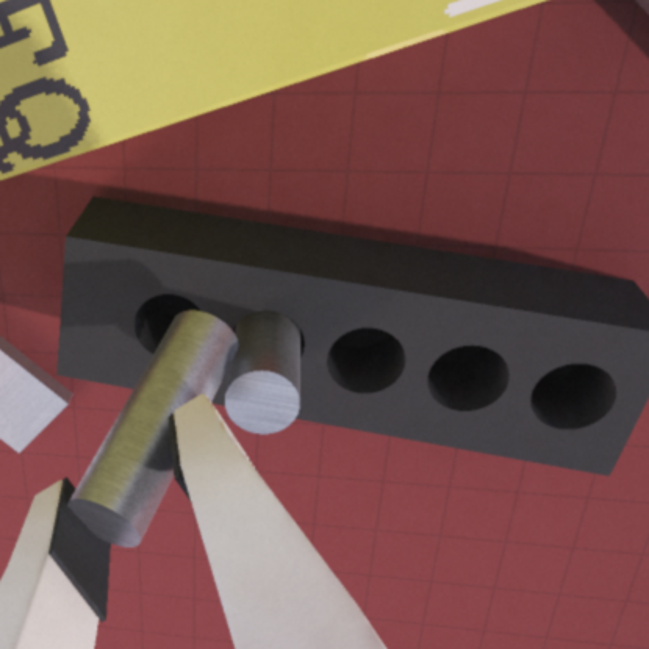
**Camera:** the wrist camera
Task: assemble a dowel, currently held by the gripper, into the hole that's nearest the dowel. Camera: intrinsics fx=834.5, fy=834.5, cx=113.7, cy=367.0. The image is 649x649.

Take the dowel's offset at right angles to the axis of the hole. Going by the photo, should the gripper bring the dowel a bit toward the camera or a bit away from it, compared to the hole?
A bit away from the camera, 6.4 mm.

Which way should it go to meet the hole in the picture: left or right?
Left

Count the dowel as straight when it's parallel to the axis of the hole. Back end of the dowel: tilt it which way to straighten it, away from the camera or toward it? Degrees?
Toward the camera, 25°

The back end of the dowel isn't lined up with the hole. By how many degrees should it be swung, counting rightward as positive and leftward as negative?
+12°

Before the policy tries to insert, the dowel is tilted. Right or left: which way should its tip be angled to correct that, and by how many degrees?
Left, 12 degrees
